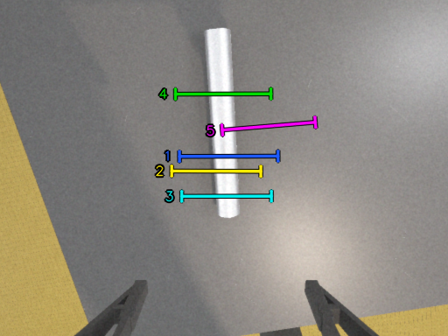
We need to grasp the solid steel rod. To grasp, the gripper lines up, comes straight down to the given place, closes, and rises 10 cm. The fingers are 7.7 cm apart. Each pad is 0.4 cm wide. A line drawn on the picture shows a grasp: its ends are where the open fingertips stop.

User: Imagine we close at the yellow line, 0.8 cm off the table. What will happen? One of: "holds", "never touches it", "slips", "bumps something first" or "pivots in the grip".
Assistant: holds
